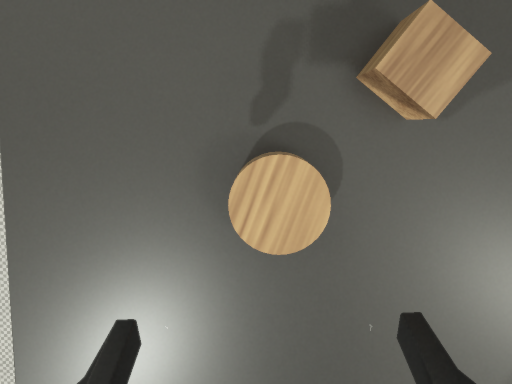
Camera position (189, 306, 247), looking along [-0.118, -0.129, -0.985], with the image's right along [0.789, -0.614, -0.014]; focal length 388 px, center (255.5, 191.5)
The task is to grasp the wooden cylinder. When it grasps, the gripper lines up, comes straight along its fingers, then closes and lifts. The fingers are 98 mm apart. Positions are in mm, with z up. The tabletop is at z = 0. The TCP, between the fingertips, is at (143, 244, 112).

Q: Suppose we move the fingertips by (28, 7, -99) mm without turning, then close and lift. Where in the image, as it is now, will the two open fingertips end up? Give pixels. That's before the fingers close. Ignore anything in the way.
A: (216, 213) and (374, 209)

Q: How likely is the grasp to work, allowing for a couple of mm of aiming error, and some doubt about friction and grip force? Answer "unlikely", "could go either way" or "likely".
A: likely
